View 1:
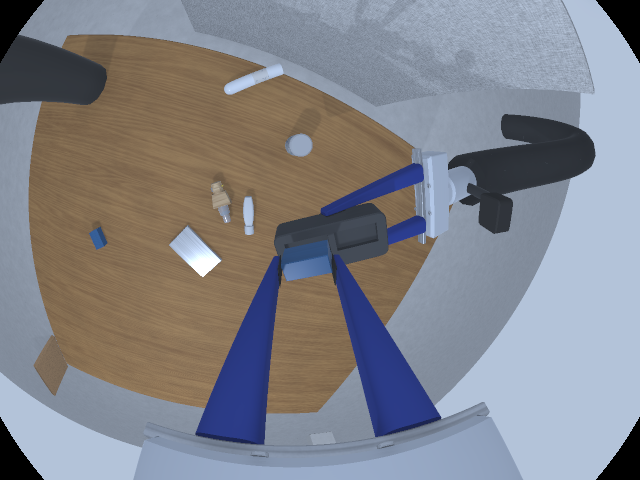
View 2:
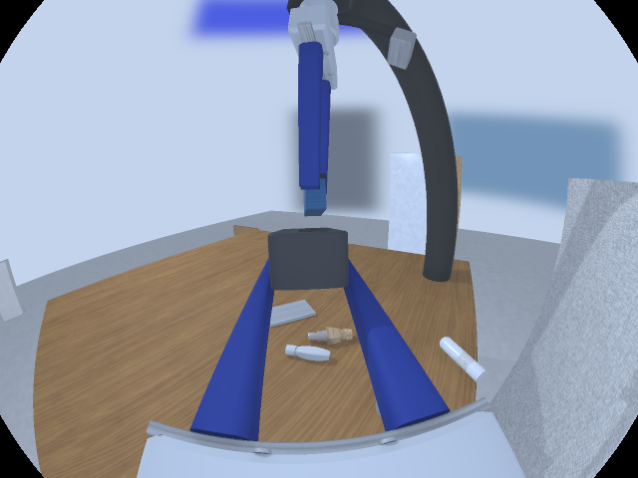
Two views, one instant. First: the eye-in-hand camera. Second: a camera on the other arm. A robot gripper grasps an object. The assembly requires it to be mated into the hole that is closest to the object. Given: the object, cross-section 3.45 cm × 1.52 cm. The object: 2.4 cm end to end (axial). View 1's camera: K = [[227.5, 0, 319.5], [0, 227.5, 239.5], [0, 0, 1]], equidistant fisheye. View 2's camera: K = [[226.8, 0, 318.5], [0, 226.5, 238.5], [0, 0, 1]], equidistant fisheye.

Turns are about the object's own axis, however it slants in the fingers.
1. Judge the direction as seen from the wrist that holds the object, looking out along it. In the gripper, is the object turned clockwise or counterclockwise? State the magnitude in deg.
counterclockwise, 15 degrees
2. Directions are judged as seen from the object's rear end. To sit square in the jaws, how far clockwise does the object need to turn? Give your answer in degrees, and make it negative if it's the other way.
15
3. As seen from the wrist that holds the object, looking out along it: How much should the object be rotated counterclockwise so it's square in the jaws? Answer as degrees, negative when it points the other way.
-15
